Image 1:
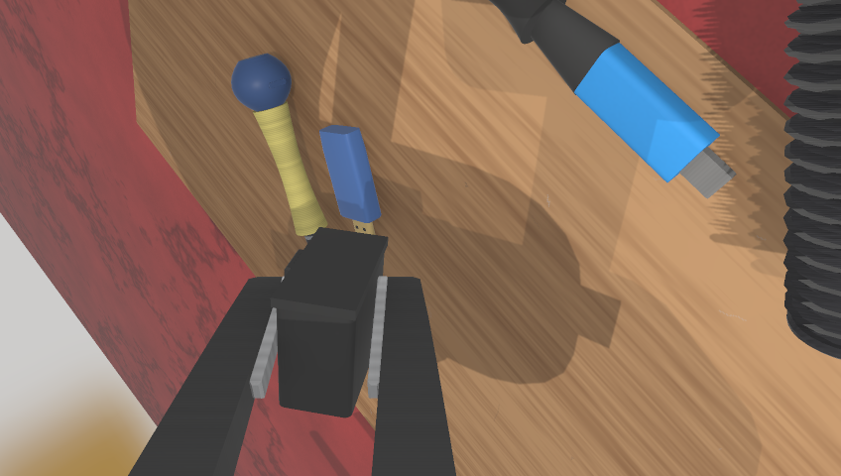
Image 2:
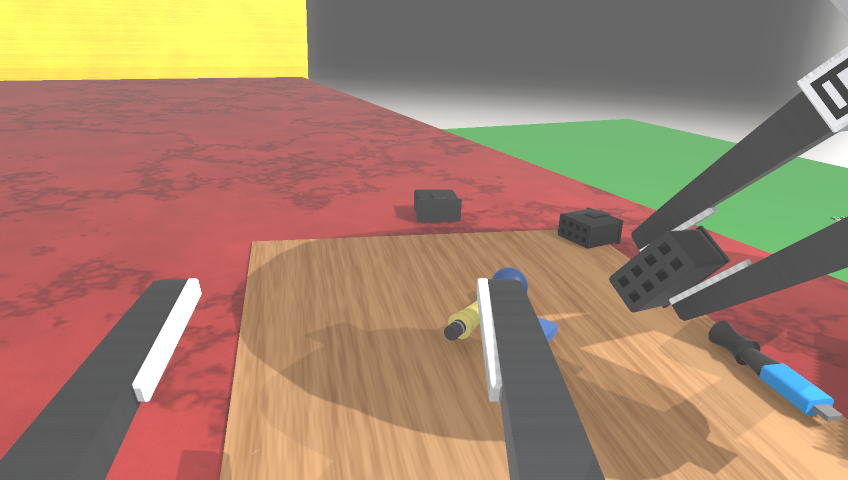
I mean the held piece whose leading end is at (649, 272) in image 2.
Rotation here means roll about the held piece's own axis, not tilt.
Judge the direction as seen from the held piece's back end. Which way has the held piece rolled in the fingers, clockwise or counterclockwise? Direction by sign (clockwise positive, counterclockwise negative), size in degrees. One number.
9
